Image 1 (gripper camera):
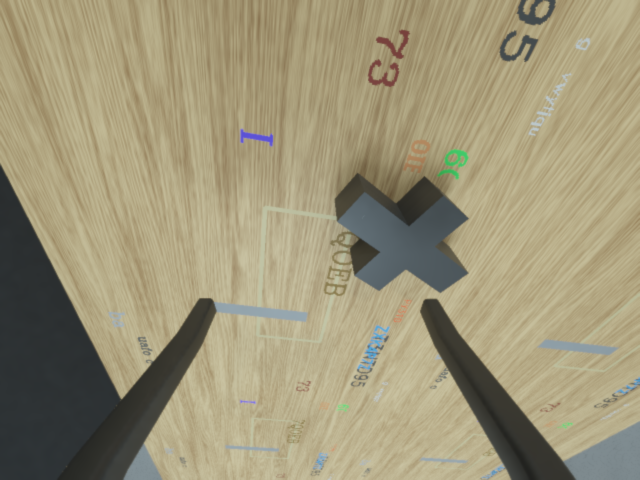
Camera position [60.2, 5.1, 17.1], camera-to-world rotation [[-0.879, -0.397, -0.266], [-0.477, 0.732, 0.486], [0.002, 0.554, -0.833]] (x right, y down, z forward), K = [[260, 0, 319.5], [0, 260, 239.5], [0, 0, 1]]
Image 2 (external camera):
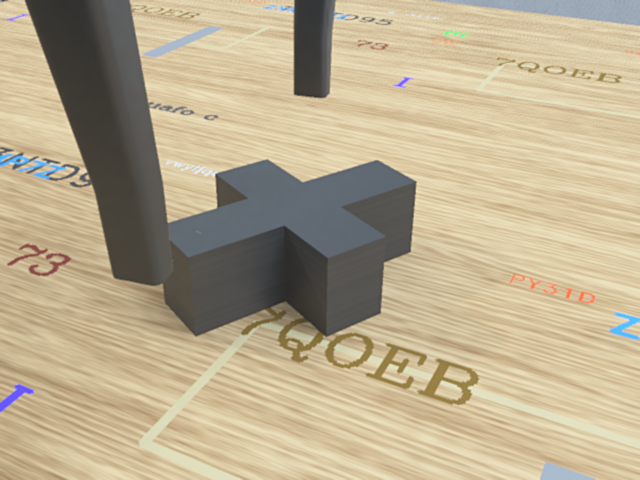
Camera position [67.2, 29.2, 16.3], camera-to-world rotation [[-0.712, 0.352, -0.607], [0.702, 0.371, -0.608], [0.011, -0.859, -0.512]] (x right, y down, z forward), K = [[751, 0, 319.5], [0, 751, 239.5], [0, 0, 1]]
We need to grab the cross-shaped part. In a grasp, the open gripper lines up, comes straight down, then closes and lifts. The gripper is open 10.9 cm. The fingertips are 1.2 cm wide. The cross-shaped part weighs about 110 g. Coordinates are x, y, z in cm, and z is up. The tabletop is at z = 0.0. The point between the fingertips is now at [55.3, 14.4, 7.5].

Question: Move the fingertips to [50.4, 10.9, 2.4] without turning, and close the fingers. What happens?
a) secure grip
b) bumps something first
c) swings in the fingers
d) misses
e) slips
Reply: a

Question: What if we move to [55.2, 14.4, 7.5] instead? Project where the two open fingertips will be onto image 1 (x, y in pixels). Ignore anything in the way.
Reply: [216, 305] and [422, 306]

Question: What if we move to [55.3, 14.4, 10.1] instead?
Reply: [196, 349] and [440, 350]

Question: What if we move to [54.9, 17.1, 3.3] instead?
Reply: [229, 286] and [381, 286]

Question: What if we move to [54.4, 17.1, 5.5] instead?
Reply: [227, 311] and [394, 312]
